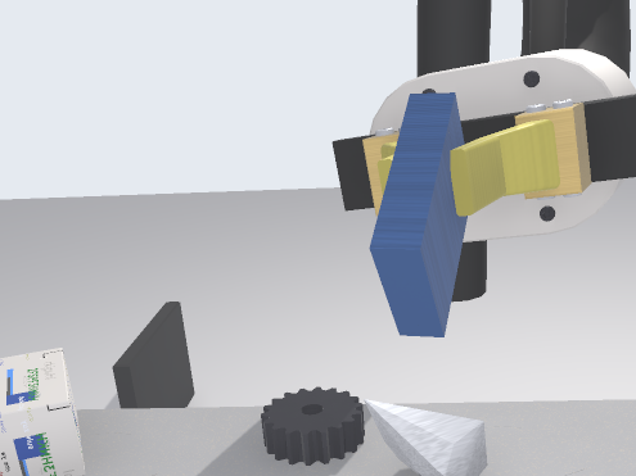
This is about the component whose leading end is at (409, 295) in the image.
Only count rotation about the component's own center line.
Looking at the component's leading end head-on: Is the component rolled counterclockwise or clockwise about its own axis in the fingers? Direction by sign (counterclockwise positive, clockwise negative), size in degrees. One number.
-9.8
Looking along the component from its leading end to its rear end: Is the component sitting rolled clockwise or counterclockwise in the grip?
clockwise
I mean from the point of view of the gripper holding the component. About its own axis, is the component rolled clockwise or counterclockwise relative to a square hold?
counterclockwise
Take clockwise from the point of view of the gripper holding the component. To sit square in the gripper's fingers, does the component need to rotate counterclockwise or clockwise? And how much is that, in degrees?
9.8° clockwise
